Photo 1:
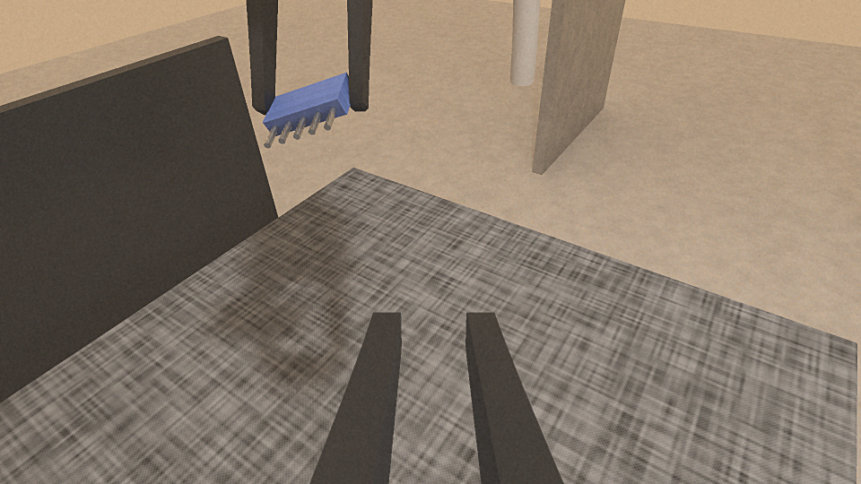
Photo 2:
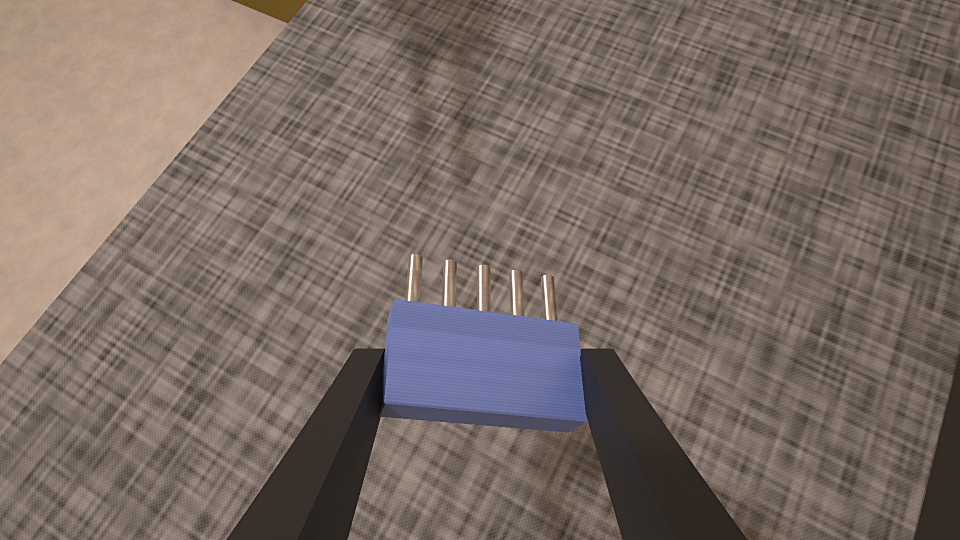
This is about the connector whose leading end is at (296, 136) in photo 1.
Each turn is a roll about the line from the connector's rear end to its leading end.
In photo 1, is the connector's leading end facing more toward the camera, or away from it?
toward

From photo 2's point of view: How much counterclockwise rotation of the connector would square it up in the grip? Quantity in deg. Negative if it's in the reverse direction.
16
